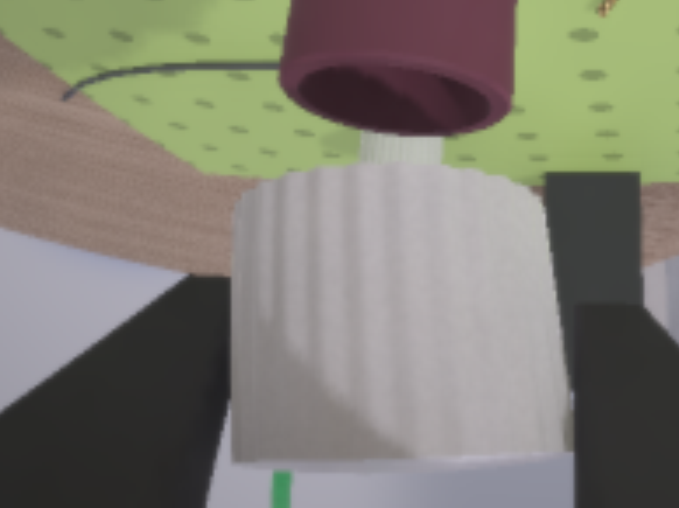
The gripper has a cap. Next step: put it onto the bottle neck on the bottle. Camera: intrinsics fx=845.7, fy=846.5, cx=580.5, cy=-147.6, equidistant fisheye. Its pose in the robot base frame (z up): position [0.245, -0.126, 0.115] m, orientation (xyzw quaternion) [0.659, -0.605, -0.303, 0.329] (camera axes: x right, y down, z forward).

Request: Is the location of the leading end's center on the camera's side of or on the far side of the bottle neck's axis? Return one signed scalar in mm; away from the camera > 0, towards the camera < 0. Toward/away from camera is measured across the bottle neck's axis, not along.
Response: 2.1
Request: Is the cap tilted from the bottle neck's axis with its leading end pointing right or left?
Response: Left
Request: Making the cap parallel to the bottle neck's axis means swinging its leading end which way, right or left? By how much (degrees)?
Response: Right, 6°
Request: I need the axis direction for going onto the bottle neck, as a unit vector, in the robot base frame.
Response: [0.00, 0.00, -1.00]
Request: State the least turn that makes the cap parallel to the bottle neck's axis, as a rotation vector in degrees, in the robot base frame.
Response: [-8, -7, 0]
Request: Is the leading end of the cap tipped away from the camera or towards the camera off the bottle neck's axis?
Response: Away
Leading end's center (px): [389, 221]
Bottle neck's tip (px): [394, 102]
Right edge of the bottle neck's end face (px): [506, 113]
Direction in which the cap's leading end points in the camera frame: [-0.14, -0.72, 0.68]
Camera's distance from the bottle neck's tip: 8.8 cm
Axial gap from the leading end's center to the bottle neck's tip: 12.1 mm
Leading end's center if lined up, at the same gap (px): [383, 216]
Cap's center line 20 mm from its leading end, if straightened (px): [376, 418]
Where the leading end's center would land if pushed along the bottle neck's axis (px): [399, 109]
